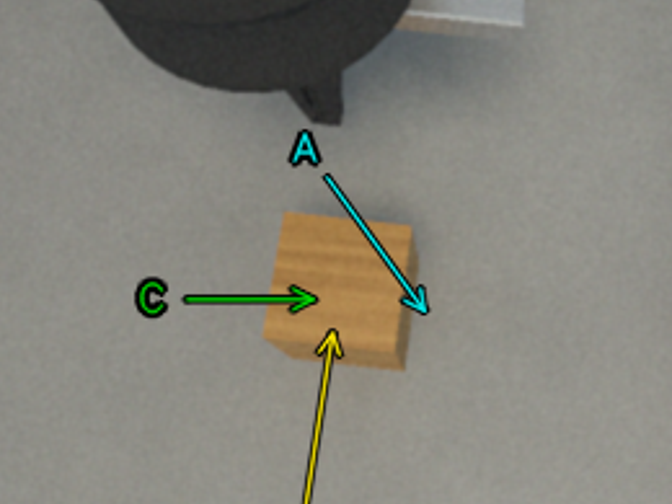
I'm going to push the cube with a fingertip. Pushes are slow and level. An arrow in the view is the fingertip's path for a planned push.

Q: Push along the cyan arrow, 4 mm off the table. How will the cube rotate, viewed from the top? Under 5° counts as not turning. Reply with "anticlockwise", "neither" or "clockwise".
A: clockwise
